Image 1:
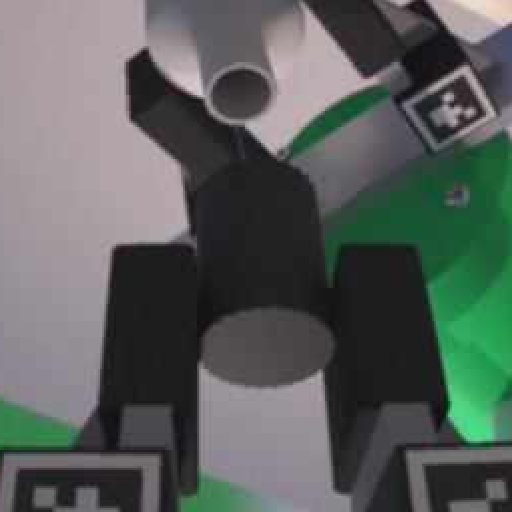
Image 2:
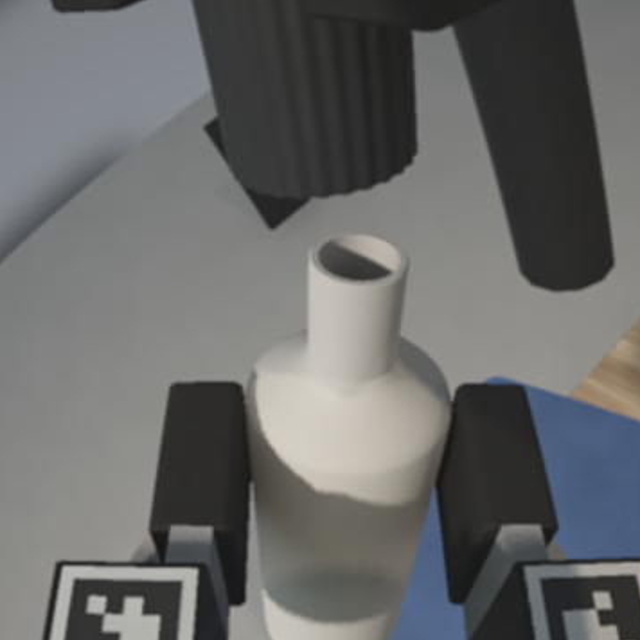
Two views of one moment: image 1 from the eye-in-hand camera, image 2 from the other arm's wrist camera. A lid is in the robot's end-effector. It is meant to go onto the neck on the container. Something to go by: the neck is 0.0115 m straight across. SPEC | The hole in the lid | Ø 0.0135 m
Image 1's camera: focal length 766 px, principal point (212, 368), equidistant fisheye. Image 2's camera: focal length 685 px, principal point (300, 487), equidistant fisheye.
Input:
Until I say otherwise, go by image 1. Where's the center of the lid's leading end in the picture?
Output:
(257, 202)
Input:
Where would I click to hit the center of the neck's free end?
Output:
(241, 94)
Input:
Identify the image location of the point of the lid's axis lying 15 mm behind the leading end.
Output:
(262, 282)
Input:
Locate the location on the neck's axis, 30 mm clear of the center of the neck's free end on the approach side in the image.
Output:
(268, 215)
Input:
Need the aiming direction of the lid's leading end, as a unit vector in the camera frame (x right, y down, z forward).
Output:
[-0.01, -0.84, 0.55]
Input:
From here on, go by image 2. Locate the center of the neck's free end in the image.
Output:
(359, 256)
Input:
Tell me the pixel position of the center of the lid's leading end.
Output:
(322, 150)
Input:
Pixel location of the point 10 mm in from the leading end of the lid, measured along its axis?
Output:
(309, 51)
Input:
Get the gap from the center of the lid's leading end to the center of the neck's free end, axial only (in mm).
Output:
17
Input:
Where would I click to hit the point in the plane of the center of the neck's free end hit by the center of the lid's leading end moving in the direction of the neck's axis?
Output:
(319, 292)
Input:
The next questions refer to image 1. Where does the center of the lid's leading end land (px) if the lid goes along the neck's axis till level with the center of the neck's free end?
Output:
(243, 138)
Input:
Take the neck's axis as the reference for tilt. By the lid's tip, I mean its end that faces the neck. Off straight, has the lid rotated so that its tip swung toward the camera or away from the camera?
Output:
Toward the camera
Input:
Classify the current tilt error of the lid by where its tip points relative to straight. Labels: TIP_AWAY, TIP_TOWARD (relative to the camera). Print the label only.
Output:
TIP_TOWARD
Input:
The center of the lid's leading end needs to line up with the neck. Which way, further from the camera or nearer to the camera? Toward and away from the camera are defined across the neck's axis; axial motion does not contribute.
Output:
nearer
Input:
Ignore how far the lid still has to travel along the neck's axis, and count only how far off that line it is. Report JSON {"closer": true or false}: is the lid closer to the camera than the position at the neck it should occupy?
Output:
{"closer": false}
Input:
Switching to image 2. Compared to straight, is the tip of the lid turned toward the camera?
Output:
No
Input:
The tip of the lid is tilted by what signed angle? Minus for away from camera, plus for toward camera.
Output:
-2.4°
